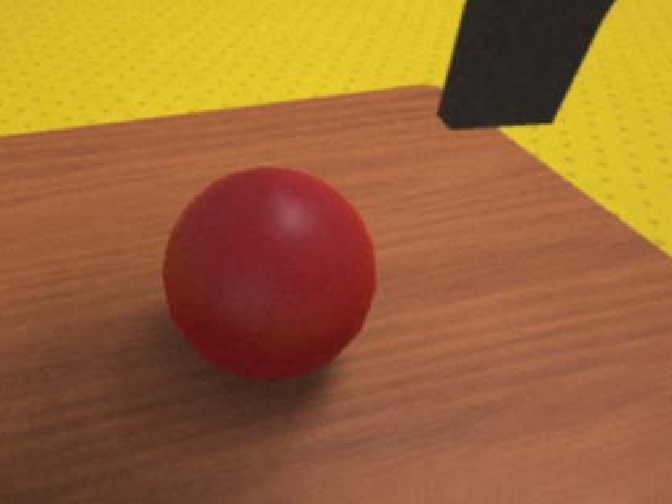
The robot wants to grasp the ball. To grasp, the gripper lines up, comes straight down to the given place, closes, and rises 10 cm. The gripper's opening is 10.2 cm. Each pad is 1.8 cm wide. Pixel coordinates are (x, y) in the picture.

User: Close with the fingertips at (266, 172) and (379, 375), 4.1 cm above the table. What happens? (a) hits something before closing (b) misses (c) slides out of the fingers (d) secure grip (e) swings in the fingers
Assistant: d
